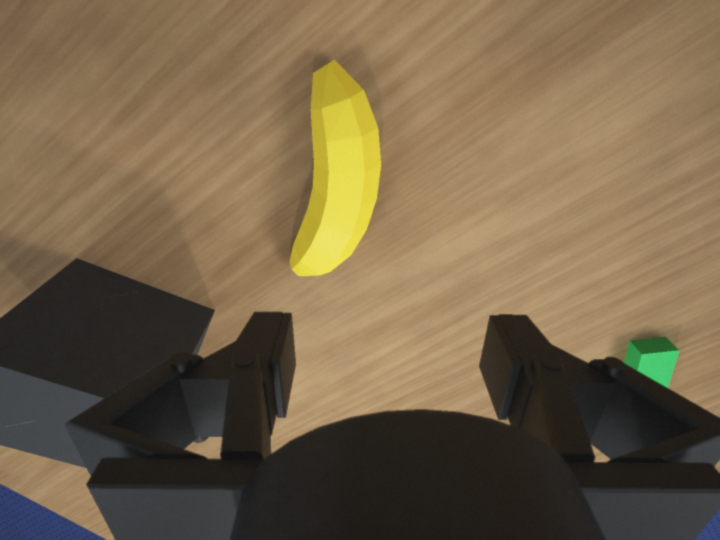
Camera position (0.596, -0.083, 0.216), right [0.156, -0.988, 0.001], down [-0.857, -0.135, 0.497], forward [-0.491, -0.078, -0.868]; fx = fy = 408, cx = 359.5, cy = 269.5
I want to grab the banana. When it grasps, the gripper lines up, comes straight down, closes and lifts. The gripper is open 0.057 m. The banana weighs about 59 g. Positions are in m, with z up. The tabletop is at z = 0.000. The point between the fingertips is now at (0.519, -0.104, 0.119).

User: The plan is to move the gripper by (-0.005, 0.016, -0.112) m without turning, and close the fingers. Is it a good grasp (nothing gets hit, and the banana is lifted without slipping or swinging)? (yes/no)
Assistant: yes

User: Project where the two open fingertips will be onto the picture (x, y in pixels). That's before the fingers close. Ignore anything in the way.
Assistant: (291, 210) and (397, 211)

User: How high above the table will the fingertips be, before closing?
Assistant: 0.008 m

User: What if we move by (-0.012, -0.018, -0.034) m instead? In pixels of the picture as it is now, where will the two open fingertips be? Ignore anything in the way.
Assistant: (349, 312) and (494, 313)

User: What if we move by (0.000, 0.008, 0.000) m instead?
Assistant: (266, 335) and (456, 337)

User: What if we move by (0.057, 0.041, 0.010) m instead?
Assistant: (106, 128) and (385, 132)

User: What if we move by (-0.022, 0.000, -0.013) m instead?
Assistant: (294, 363) and (454, 365)
